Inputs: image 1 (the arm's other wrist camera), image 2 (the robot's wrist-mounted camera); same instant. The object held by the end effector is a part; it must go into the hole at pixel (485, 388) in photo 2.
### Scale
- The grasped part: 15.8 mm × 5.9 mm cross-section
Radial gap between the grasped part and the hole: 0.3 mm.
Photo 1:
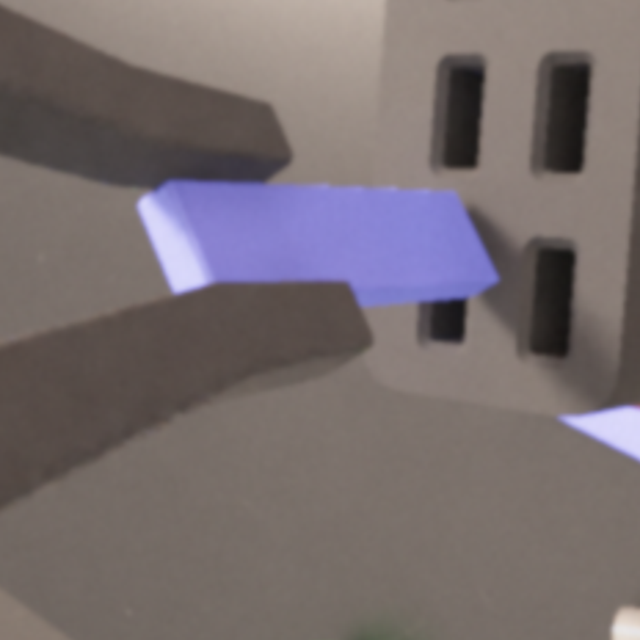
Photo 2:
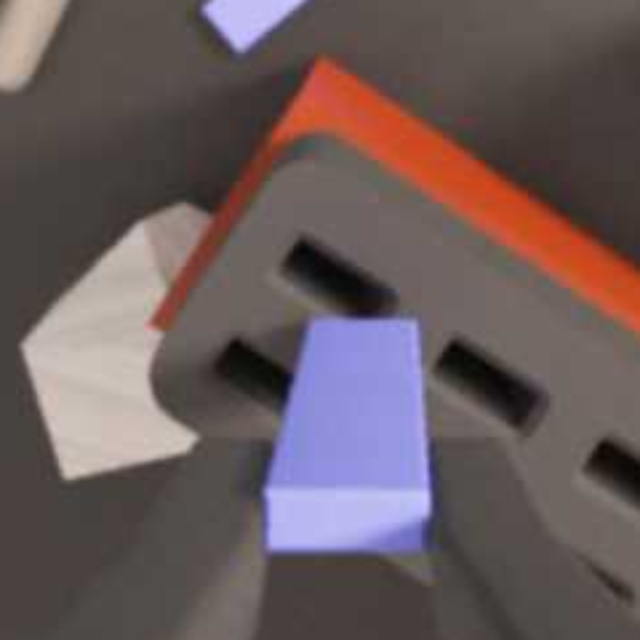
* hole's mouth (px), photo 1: (458, 116)
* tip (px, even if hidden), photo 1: (464, 244)
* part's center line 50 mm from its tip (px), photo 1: (264, 248)
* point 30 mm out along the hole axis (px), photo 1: (350, 93)
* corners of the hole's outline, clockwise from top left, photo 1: (444, 63), (481, 62), (473, 169), (437, 168)
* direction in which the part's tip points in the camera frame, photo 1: [0.60, -0.03, 0.80]
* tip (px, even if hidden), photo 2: (362, 338)
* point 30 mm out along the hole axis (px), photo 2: (511, 464)
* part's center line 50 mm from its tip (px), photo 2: (351, 460)
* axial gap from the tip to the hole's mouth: 1.5 mm
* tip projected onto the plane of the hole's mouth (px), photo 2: (362, 335)
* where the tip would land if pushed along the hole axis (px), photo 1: (468, 244)

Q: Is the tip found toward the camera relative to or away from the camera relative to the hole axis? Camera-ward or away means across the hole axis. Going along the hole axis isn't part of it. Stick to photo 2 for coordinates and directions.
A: toward

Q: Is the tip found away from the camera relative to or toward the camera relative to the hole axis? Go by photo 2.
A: toward

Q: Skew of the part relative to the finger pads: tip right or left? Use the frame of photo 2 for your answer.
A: right

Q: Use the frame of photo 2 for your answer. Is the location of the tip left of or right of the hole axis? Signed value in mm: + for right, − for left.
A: -16.7

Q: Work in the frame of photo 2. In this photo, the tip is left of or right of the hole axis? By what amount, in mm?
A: left, 16.7 mm

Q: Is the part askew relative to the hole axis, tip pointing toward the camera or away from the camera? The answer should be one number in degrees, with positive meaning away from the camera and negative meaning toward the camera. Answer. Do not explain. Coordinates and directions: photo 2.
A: +1

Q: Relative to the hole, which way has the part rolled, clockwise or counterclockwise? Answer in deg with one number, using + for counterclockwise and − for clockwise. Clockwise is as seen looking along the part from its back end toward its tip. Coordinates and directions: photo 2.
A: +33

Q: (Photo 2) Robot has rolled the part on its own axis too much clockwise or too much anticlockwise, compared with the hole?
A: anticlockwise

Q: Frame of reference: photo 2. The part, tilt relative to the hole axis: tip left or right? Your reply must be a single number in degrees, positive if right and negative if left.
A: +2

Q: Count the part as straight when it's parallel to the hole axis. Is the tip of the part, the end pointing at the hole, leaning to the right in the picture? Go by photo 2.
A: Yes

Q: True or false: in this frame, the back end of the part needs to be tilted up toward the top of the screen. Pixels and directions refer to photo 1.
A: True

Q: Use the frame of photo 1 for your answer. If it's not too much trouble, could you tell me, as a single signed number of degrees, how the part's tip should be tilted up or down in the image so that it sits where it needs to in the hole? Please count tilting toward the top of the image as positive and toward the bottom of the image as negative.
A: -2°
